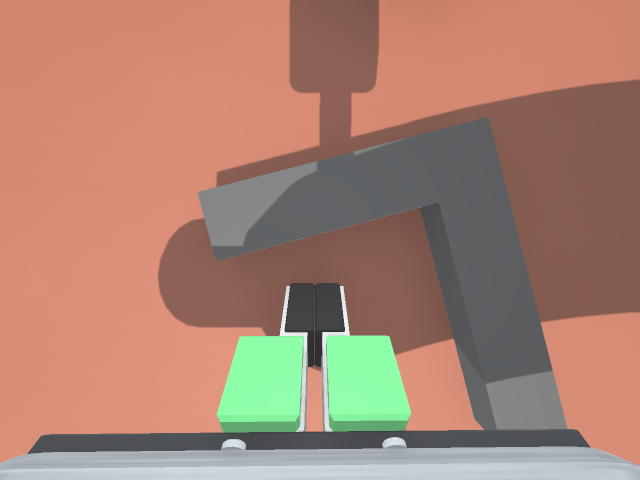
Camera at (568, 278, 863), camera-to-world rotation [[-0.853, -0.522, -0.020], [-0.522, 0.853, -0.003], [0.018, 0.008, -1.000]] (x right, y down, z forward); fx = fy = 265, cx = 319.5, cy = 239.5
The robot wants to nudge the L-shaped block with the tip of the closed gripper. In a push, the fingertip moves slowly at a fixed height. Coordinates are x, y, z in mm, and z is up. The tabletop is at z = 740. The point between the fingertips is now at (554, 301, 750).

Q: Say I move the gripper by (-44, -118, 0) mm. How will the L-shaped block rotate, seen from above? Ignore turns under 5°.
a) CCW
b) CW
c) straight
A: b
